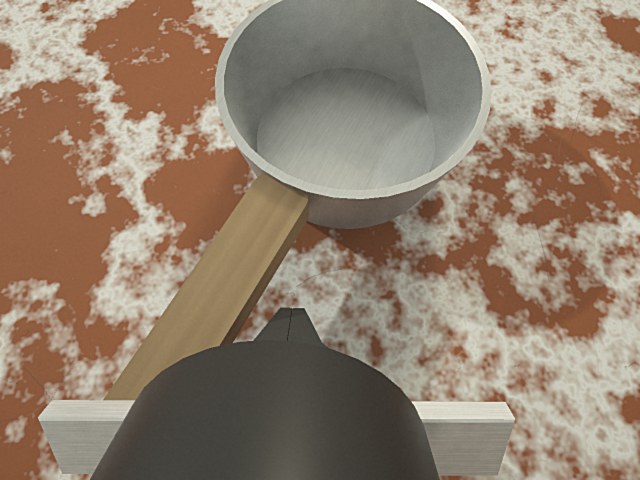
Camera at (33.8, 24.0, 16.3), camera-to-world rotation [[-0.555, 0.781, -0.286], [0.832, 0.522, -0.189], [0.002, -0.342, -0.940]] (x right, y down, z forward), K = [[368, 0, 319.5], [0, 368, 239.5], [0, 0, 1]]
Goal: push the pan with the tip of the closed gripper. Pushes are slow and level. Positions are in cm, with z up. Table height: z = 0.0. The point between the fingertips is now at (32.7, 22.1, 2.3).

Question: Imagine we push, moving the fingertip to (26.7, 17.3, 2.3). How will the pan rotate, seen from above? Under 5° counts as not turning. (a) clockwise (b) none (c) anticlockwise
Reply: a
